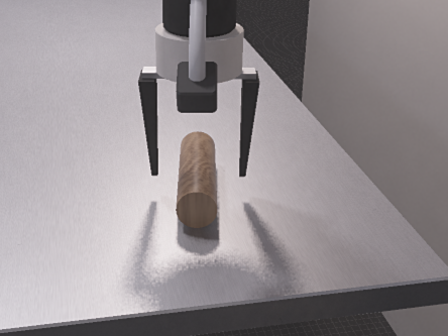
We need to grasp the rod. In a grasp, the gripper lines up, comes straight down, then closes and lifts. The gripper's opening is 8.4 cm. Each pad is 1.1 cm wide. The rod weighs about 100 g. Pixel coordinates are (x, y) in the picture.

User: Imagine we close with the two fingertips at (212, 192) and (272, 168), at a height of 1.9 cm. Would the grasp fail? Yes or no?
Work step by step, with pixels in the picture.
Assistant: Way in: a finger hits the rod at (206, 176).
Answer: Yes
